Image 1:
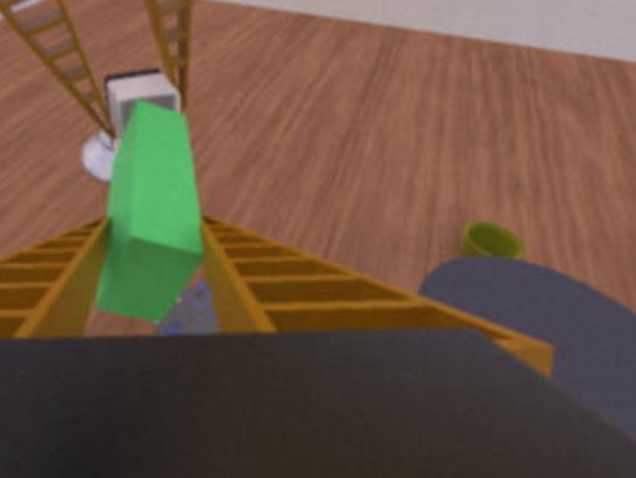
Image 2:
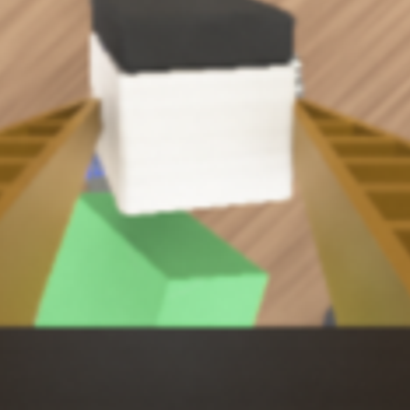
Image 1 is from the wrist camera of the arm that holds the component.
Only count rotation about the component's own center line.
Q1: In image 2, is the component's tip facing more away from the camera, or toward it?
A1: toward
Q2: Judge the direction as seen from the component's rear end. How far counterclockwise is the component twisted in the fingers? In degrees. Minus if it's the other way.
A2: -22
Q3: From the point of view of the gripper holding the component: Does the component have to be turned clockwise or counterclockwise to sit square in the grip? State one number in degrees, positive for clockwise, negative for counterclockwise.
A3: -22
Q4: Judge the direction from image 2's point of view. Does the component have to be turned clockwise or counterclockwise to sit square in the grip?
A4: clockwise
